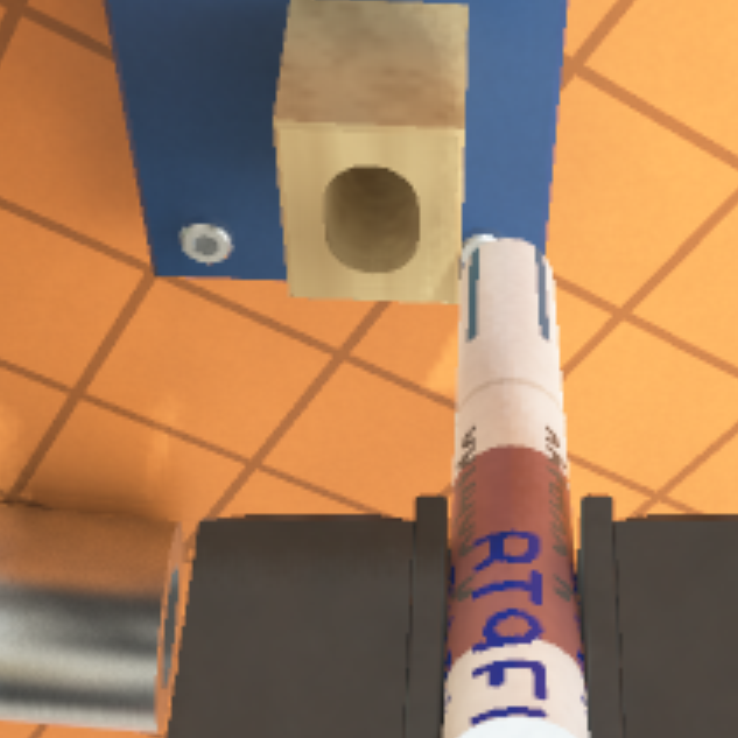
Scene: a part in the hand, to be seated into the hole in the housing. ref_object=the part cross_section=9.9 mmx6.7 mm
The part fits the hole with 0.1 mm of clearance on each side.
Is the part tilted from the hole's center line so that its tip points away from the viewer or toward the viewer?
Away
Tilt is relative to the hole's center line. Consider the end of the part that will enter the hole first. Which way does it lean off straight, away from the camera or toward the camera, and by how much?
Away from the camera, 19°
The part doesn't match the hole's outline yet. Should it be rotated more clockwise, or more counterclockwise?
It should be rotated more clockwise.
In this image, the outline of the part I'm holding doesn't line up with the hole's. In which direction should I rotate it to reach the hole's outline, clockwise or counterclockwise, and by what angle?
Clockwise, 3°.
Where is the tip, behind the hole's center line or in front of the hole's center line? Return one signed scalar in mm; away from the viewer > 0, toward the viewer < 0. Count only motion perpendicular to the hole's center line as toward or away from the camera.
2.1
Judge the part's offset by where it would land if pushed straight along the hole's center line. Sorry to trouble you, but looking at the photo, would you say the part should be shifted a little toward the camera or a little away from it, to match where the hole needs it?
toward
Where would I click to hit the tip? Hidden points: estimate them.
(507, 302)
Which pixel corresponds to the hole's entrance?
(371, 221)
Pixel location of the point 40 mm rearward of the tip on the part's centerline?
(513, 631)
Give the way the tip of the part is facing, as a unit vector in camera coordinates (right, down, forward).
[-0.01, -0.59, 0.81]
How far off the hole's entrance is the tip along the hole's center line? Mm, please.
5.5 mm
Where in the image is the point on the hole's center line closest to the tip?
(367, 273)
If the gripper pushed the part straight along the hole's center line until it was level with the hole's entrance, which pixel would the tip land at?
(507, 251)
